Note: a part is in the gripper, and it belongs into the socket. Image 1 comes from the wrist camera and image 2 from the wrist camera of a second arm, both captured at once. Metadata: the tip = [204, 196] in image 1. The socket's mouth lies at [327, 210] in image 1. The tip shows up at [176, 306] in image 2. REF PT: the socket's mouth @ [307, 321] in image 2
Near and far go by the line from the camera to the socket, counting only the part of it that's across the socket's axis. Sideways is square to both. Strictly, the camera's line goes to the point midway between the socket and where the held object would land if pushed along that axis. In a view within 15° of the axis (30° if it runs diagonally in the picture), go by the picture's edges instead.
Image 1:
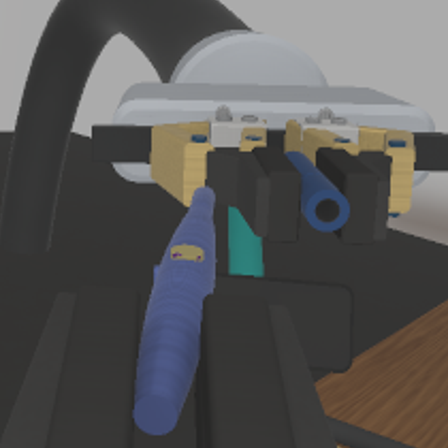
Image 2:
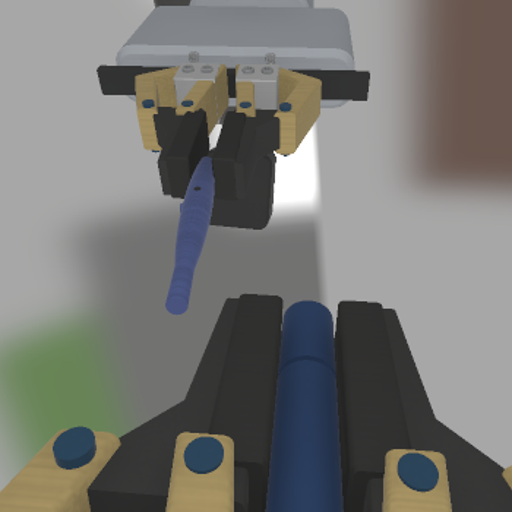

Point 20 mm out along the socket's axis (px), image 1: [349, 238]
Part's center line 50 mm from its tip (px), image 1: [183, 291]
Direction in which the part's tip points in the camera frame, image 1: [0.16, -0.21, 0.96]
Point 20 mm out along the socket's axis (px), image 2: [308, 266]
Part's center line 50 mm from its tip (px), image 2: [198, 202]
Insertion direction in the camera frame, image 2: [-0.06, 0.42, -0.91]
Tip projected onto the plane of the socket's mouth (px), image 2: [167, 329]
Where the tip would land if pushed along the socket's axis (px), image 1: [202, 188]

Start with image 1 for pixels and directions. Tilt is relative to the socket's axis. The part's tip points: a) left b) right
b

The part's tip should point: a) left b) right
a

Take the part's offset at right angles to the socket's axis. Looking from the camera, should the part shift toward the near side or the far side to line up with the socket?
Far side

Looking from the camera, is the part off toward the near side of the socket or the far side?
Near side

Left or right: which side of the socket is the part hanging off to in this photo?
left

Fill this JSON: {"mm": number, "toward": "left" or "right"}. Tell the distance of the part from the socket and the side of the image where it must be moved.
{"mm": 22.2, "toward": "right"}

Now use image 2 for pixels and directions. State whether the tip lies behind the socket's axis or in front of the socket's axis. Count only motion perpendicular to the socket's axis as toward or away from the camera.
Behind

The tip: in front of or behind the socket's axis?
Behind

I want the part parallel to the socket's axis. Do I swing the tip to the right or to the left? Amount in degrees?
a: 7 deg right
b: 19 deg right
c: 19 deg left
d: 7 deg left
d
